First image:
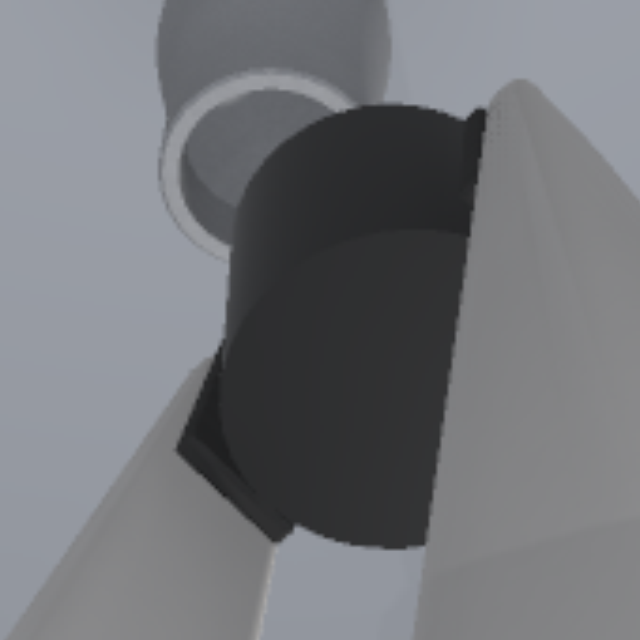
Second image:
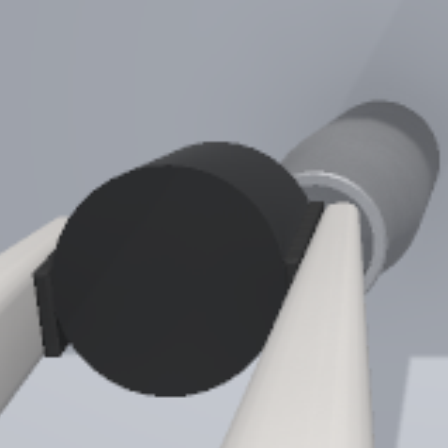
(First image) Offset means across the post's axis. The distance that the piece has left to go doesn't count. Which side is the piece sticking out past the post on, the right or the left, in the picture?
right
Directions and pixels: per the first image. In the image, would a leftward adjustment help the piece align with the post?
Yes
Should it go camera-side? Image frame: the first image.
No.
